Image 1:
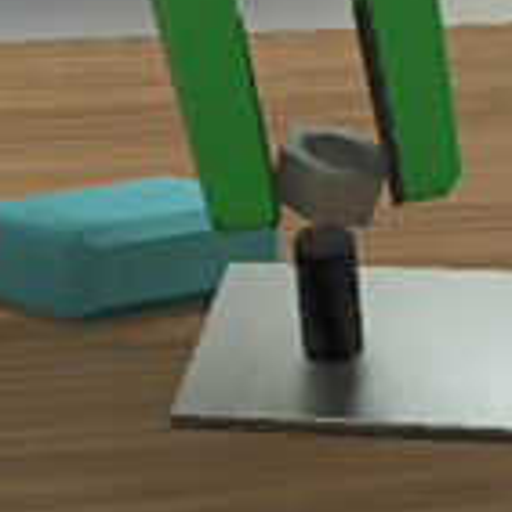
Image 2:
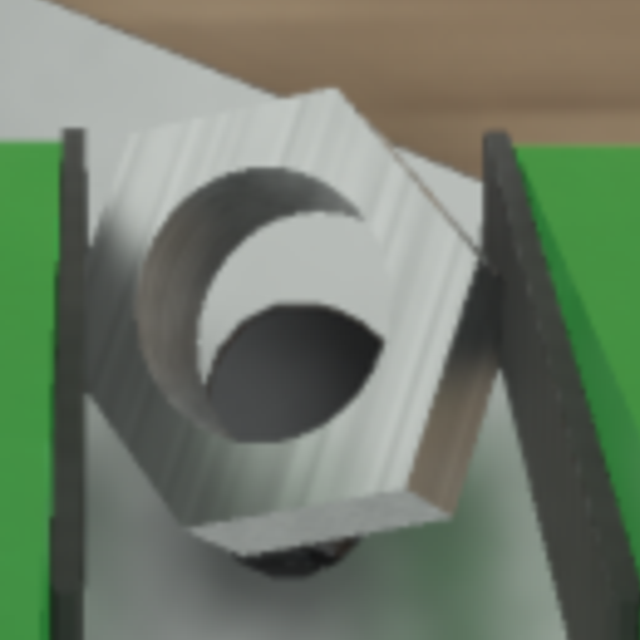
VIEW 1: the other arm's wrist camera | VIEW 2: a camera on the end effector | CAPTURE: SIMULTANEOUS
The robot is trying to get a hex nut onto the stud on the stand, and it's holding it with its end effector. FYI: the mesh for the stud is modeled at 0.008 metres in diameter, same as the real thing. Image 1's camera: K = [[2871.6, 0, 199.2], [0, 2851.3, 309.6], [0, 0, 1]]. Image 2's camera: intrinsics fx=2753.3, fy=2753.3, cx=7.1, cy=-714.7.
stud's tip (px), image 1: (323, 238)
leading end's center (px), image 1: (322, 199)
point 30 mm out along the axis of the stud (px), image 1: (304, 20)
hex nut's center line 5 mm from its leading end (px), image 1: (333, 163)
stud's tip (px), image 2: (309, 409)
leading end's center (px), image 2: (317, 341)
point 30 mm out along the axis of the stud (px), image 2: (378, 221)
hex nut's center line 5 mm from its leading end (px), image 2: (276, 312)
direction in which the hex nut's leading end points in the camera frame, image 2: [0.36, 0.49, 0.79]
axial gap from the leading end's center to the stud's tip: 6.3 mm
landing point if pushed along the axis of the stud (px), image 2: (306, 374)
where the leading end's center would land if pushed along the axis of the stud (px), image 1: (326, 243)

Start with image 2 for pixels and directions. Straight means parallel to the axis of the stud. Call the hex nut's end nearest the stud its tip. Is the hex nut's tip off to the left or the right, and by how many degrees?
The right, 19°

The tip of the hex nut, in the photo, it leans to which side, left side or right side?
right

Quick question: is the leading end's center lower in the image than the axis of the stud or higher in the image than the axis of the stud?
higher

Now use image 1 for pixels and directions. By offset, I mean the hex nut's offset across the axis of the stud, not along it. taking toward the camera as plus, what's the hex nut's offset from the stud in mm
+1.2 mm

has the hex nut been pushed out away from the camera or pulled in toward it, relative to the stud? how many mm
pulled in toward the camera, 1.2 mm
